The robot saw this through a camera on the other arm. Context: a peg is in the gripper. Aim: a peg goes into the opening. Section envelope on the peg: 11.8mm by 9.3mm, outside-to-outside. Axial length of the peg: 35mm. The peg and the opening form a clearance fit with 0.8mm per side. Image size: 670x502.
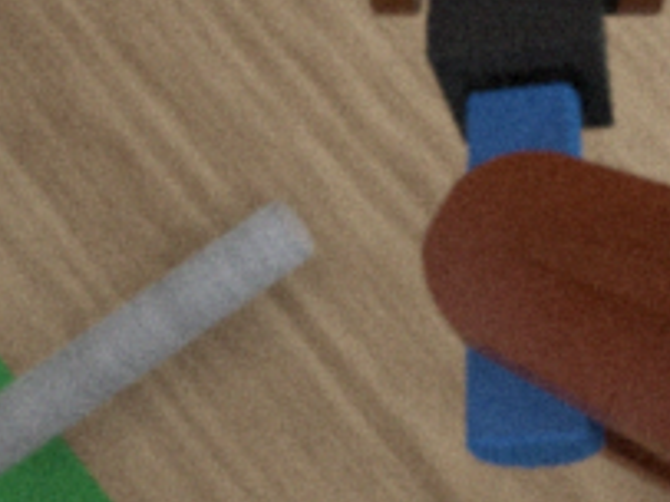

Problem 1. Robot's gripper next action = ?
It's lined up and straight, so push it straight in.
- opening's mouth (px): (525, 95)
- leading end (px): (522, 102)
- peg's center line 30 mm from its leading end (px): (533, 388)
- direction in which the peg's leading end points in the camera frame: [-0.03, -0.82, 0.57]
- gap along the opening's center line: 0.8 mm
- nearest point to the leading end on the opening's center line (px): (526, 102)
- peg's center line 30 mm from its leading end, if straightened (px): (533, 388)
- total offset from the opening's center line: 0.4 mm
